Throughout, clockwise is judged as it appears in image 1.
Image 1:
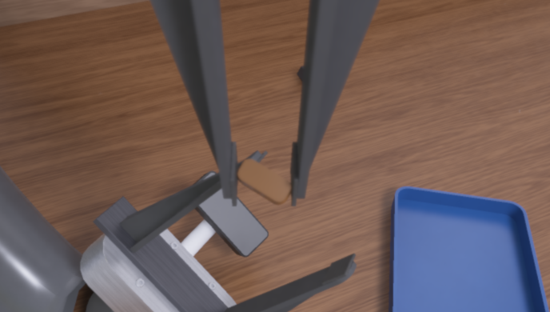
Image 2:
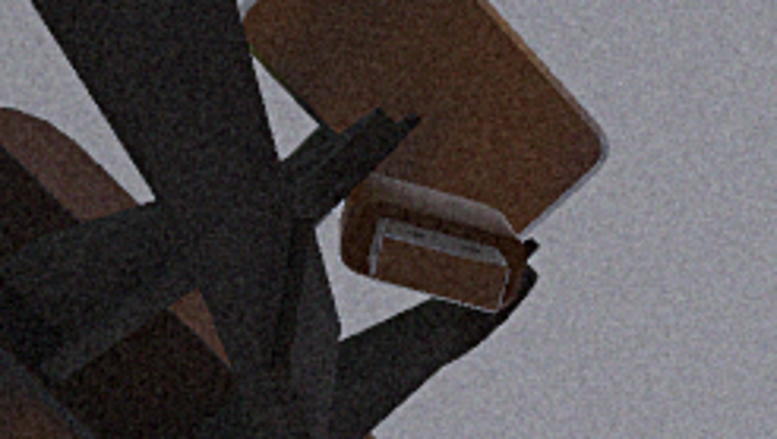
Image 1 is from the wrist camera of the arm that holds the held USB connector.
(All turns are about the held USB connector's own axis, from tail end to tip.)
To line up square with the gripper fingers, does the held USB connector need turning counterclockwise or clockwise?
Counterclockwise
